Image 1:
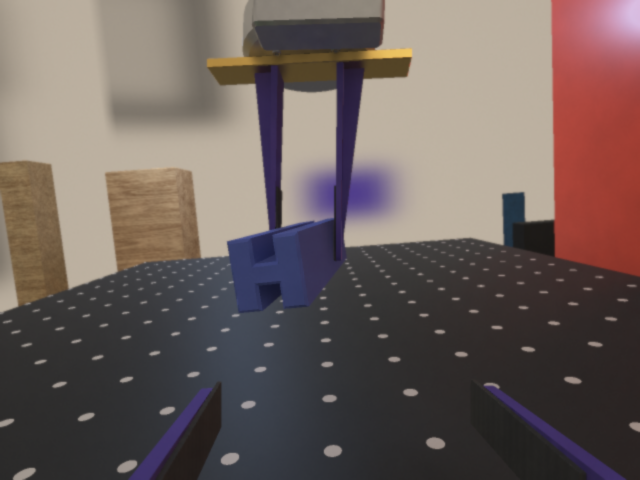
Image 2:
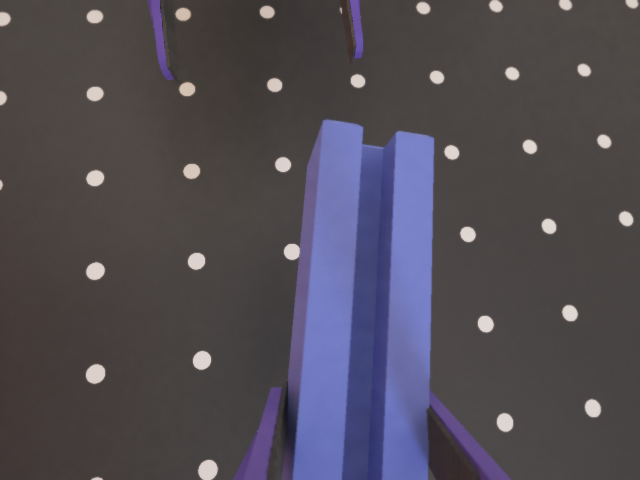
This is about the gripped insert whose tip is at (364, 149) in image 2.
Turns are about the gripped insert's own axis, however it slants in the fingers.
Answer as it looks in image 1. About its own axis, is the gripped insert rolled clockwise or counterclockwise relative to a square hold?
Counterclockwise
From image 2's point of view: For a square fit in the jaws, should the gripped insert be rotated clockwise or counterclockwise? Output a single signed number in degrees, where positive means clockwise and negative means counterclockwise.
-8
